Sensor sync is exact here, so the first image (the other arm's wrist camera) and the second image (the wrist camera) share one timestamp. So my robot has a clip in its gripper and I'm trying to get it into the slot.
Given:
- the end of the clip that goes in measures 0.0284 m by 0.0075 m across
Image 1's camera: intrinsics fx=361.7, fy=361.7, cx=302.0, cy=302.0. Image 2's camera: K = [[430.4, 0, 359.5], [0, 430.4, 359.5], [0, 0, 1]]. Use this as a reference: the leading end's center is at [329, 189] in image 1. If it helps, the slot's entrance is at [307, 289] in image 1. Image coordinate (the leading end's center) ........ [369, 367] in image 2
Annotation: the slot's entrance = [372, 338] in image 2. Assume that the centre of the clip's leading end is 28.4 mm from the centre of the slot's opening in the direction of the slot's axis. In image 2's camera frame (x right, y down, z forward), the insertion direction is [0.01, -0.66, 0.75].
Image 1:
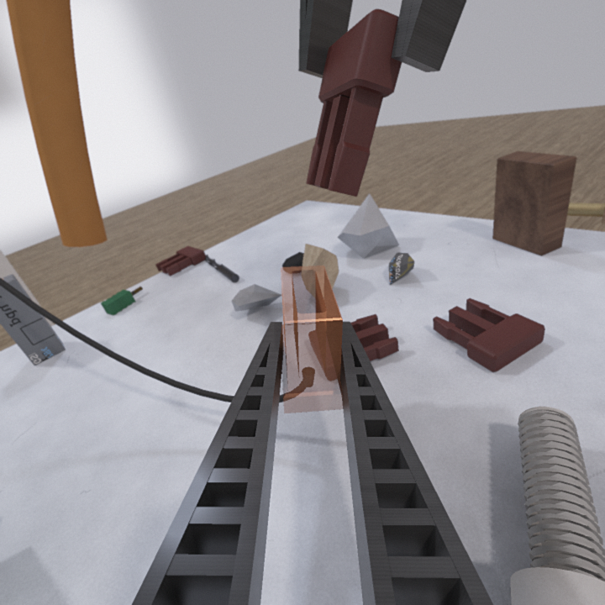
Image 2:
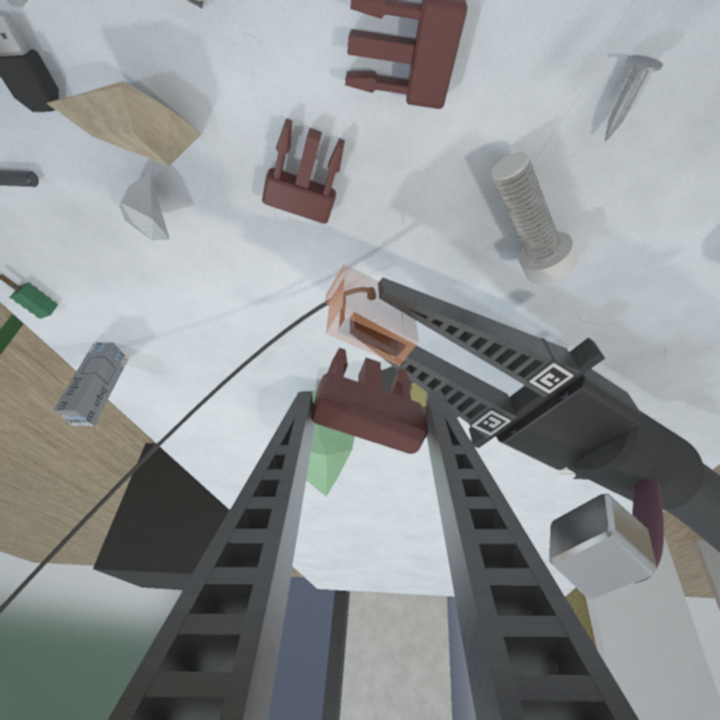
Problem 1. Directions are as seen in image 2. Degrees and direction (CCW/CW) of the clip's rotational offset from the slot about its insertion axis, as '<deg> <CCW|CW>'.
9 CCW
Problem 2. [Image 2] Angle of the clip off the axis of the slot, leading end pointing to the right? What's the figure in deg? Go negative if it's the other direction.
0
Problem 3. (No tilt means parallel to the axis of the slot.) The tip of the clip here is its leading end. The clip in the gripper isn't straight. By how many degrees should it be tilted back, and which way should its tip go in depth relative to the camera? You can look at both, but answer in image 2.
17°, tip toward the camera
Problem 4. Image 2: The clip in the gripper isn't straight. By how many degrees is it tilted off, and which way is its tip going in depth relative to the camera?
17°, tip away from the camera
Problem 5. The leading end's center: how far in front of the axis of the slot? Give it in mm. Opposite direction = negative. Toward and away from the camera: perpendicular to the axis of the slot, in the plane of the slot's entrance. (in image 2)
9
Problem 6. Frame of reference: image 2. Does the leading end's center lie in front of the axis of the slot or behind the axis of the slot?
in front
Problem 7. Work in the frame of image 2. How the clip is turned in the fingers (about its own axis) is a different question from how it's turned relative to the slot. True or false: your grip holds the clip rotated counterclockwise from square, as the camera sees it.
False
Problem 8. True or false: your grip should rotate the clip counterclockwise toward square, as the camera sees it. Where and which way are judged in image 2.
True
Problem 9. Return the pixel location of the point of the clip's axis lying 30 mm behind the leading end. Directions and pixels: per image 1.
[357, 71]
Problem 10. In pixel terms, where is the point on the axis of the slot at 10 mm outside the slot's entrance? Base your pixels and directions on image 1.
[307, 258]
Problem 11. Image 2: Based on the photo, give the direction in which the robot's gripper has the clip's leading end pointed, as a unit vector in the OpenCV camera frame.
[0.02, -0.41, 0.91]
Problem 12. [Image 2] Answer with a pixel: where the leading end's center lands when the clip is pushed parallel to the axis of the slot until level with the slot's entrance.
[368, 320]
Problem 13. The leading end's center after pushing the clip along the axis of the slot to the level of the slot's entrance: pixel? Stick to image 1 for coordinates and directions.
[327, 279]
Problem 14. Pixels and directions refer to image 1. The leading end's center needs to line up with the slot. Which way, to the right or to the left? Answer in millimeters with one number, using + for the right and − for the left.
-6
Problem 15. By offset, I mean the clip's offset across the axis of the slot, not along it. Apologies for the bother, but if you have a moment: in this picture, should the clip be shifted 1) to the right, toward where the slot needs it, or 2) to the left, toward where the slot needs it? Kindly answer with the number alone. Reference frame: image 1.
2
